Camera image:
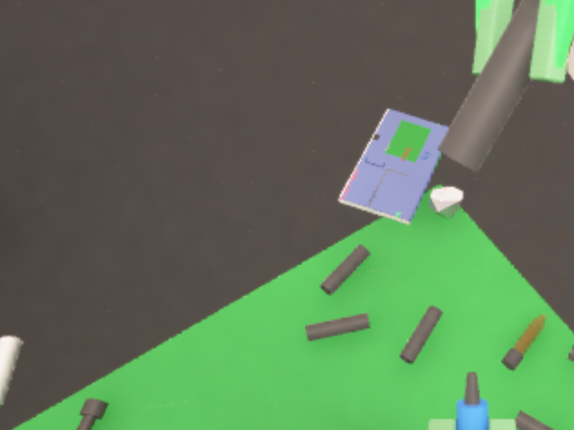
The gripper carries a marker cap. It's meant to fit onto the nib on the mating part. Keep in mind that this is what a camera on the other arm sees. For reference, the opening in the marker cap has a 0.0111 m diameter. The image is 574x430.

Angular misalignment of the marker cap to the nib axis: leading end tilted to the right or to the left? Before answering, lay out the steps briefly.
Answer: Leading end at [457, 160]
30 mm back along its center line: [509, 70]
If it were straight, that would be at [456, 57]
The difference has a component of 52.6 px to the right
At about 3.44 px/mm, that's 52.6 / 3.44 = 15.3 mm
Its back end leans asin(15.3 / 30) = 31° that way, so its leading end points to the left
Final answer: left

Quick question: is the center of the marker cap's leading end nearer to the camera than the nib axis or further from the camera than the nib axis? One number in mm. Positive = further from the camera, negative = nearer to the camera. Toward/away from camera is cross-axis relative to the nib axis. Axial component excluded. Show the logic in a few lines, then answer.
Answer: Leading end at [457, 160], nib at [471, 373]
Gap along the axis ≈ 61.2 mm
Pushed straight on, it lands at [459, 362]
Its miss has a component of 10.9 px further from the camera
Scale that way ≈ 0.97 px/mm
Offset = 10.9 / 0.97 = 11.2 mm
Final answer: 11.2

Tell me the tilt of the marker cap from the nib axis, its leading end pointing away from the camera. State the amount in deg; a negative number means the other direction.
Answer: 8

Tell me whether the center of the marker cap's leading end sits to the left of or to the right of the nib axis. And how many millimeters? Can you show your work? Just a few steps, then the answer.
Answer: Leading end at [457, 160], nib at [471, 373]
Gap along the axis ≈ 61.2 mm
Pushed straight on, it lands at [459, 362]
Its miss has a component of 11.9 px to the left
Scale that way ≈ 3.39 px/mm
Offset = 11.9 / 3.39 = 3.5 mm
Final answer: 3.5 mm left
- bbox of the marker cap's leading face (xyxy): [437, 148, 477, 172]
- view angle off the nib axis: 73°
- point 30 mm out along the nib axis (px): [470, 269]
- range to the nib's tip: 17.5 cm
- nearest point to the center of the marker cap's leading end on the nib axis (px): [469, 158]
